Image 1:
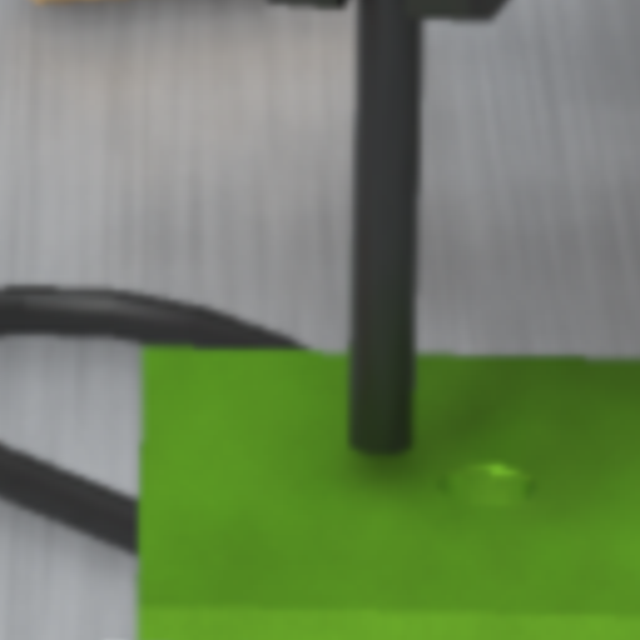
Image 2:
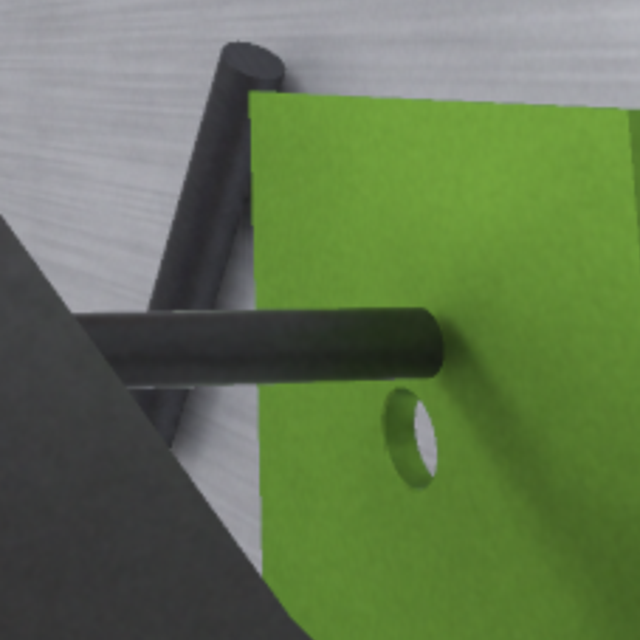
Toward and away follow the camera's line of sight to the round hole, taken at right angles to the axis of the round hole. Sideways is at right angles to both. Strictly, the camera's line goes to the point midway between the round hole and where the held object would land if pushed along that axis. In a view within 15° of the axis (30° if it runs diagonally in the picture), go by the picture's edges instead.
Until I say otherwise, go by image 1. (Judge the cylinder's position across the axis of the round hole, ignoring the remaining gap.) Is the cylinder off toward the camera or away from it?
away

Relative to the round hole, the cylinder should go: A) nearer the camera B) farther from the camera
A

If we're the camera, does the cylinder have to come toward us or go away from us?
toward us

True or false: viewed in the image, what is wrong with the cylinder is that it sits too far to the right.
False

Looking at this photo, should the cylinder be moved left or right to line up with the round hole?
It should be moved right.
